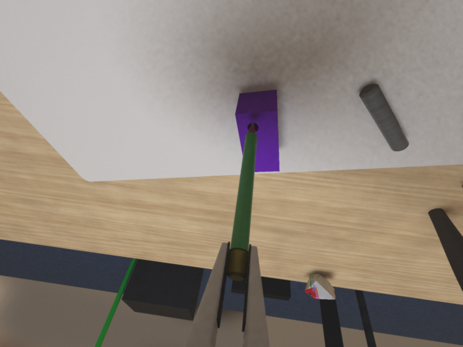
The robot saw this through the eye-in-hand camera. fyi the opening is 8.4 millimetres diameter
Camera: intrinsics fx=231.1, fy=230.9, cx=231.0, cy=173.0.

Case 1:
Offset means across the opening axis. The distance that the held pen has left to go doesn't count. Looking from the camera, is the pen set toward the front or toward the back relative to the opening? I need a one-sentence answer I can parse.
It is set toward the front.
